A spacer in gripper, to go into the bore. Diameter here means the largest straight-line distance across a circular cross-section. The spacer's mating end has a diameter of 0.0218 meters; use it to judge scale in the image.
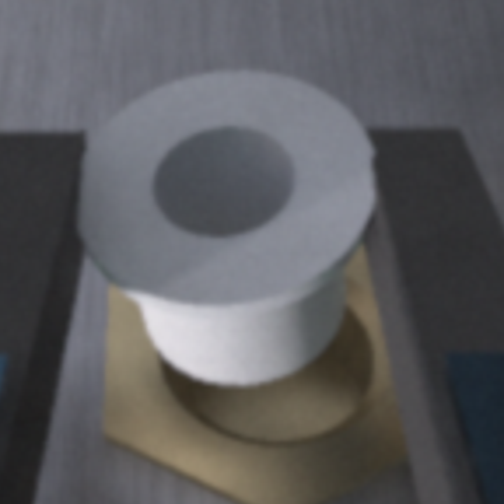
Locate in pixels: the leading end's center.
[244, 296]

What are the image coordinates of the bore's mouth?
[275, 345]

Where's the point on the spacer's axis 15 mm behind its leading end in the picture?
[229, 209]

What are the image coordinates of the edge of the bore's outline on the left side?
[176, 342]

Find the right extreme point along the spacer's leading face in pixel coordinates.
[346, 292]

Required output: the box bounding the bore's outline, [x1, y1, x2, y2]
[176, 268, 376, 429]

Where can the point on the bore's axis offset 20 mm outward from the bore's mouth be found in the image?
[280, 225]

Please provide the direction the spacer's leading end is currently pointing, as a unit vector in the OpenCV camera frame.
[0.12, 0.64, 0.76]

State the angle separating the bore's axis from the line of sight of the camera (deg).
37 degrees

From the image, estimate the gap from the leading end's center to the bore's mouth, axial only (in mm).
8 mm

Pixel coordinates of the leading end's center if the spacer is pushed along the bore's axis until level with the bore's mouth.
[244, 339]

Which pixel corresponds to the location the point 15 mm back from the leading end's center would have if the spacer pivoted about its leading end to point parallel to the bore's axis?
[245, 201]

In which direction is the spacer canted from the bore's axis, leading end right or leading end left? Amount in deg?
right, 6 degrees

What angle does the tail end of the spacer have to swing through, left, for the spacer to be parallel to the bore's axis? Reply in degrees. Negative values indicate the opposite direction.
-6

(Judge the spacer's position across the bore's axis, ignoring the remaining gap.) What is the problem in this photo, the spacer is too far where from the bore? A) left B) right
A

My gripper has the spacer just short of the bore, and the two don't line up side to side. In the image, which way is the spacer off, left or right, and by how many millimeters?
Left, 4 mm

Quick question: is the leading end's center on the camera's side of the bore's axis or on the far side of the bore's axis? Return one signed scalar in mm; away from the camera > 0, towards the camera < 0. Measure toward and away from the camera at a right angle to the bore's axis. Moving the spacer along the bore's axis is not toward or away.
+1
